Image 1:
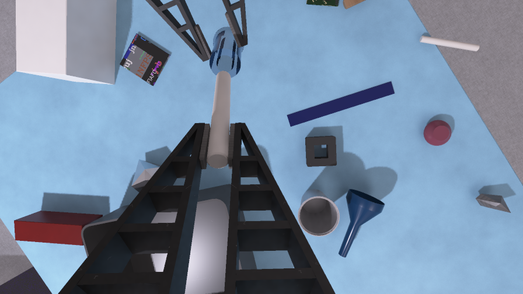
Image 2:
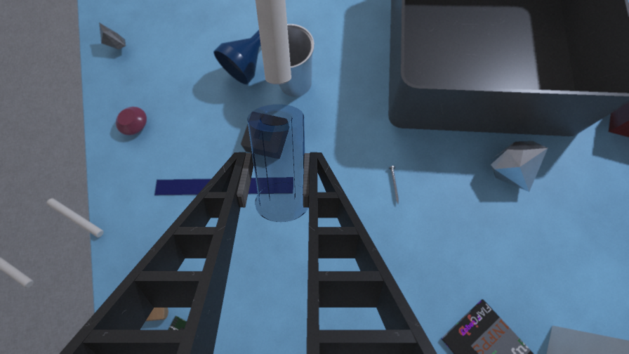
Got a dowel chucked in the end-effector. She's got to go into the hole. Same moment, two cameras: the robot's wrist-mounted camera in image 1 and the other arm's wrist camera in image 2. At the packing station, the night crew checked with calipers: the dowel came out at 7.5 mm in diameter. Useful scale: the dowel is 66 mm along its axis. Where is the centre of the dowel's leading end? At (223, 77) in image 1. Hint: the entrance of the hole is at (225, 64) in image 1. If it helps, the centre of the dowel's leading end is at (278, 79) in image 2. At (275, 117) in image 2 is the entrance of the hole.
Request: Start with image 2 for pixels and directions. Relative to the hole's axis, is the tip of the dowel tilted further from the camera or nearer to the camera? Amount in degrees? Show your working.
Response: If it were straight, the dowel would be seen about 67° from end-on
It's seen about 69° from end-on
Its back end leans 69 - 67 = 2° further from the camera, so its tip points nearer to the camera
Answer: 2° nearer
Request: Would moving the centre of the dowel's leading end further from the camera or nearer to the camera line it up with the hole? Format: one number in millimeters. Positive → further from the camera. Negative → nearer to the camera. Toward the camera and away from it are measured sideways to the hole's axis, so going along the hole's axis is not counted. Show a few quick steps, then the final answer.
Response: Image 2: tip at (278, 79), hole at (275, 117)
Image 1: tip at (223, 77), hole at (225, 64)
Let g be the gap along the axis, d the offset away from image 2's camera, and s the offset to the right in image 2
s ≈ 1.6 mm
In image 2 it looks 10.6 mm out along the axis: 0.88 g + 0.48 d = 10.6
In image 1 it looks 0.4 mm across the axis (right is positive): 0.66 d - 0.76 s = 0.4
Solving: g = 10.7 mm, d = 2.4 mm
Answer: -2.4
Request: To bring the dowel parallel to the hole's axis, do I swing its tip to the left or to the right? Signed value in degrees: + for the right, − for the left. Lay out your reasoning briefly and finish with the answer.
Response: Tip at (278, 79)
10 mm back along its center line: (274, 44)
If it were straight, that would be at (276, 44)
The difference has a component of 1.1 px to the left
At about 3.7 px/mm, that's 1.1 / 3.7 = 0.3 mm
Its back end leans asin(0.3 / 10) = 2° that way, so its tip points to the right
Answer: -2
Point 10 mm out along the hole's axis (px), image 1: (223, 71)
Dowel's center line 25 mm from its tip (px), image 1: (221, 101)
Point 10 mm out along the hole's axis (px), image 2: (273, 86)
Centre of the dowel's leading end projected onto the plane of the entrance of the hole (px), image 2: (280, 113)
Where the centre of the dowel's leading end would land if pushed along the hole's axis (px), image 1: (225, 69)
